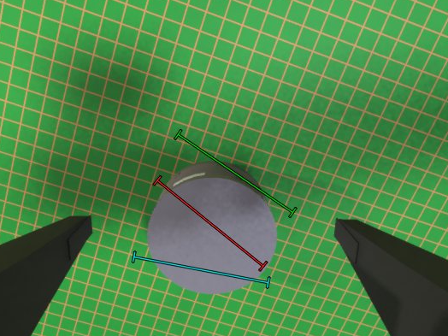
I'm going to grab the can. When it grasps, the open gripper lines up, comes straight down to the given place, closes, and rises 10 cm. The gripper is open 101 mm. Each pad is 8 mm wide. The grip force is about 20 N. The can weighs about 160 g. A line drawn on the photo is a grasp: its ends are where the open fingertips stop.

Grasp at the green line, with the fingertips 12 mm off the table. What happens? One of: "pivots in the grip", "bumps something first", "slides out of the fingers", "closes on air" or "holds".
slides out of the fingers
